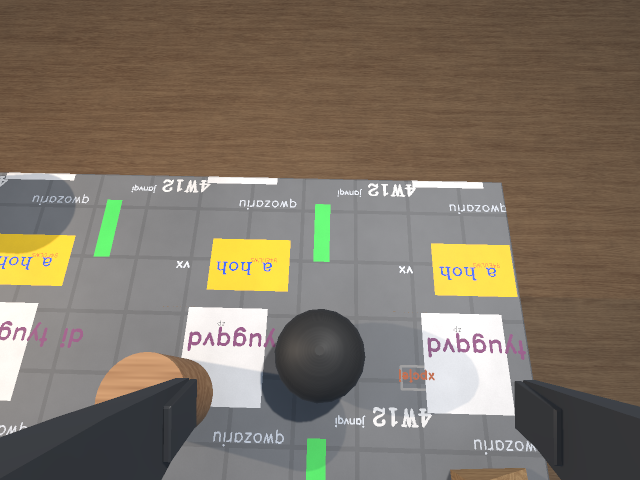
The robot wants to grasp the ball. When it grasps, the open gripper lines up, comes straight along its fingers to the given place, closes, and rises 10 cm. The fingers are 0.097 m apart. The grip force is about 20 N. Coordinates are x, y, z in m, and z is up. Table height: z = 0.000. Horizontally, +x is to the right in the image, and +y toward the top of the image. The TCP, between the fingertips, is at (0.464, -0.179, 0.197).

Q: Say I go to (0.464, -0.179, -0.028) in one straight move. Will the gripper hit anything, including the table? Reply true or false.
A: true
